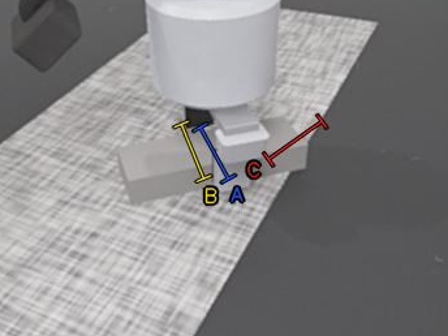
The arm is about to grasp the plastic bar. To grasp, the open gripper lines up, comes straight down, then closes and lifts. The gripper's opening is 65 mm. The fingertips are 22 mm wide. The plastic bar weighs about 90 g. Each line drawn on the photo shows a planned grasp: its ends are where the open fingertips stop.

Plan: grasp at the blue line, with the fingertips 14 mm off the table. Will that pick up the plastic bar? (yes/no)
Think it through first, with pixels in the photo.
Open fingertips: (200, 127) and (228, 178)
Way in: clear.
The fingers overlap it by 6 mm from their tips.
Width at the pads: 39 mm
Once gripped, the pads press on it head-on.
Weight: about 90 g
Center of mass: (211, 157), 2 mm horizontally from the middle of where it's gripped
The pads can hold that.
Answer: yes
